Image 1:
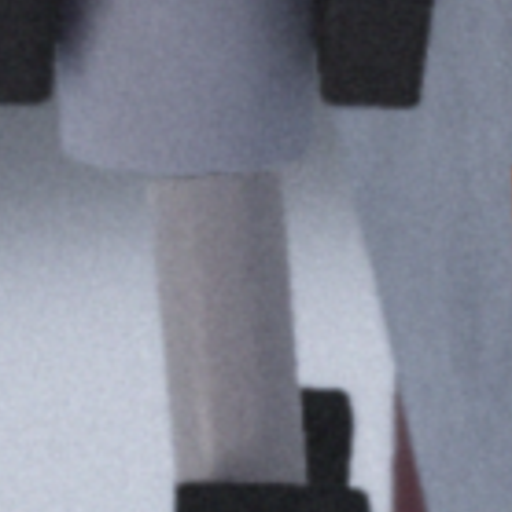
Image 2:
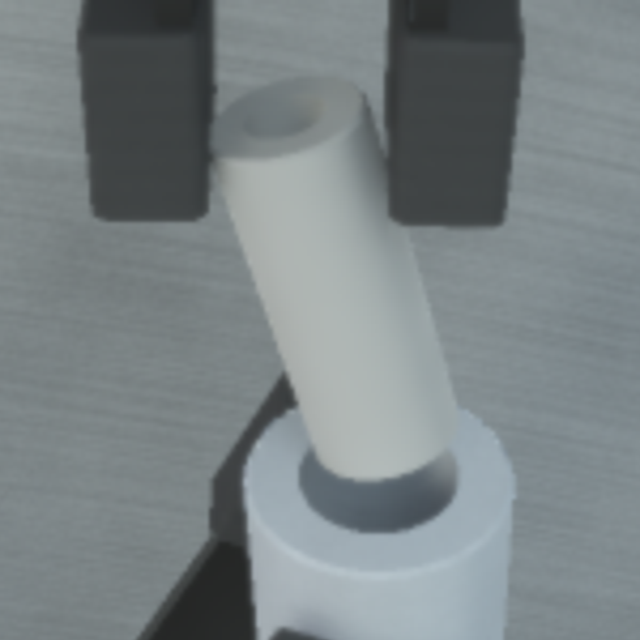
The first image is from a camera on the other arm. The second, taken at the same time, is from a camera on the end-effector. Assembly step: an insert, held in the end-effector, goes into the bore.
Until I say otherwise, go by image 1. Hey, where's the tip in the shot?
(214, 174)

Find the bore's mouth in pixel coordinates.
(186, 146)

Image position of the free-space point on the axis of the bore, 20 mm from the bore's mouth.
(186, 373)

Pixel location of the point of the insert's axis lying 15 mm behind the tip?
(229, 352)

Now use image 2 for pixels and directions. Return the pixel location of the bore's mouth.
(378, 475)

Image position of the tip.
(386, 430)

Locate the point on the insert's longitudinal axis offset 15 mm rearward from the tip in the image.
(335, 270)

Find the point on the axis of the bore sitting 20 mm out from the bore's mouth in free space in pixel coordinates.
(375, 270)

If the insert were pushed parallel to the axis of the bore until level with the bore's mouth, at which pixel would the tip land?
(386, 454)

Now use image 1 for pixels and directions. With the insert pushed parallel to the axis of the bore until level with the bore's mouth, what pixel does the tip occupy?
(214, 144)

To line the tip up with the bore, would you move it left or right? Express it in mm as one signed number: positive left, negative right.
+2.2

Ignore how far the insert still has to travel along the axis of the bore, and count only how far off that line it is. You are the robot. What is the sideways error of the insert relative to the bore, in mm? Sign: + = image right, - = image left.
+2.2 mm

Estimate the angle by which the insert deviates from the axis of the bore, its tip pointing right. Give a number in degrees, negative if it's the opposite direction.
-5

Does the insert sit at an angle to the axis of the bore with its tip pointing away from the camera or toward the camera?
Away

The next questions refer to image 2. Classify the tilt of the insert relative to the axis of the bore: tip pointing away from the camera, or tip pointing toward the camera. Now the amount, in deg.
5 degrees toward

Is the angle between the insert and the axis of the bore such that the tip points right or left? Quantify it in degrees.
13 degrees right

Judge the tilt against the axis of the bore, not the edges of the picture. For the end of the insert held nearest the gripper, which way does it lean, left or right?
left
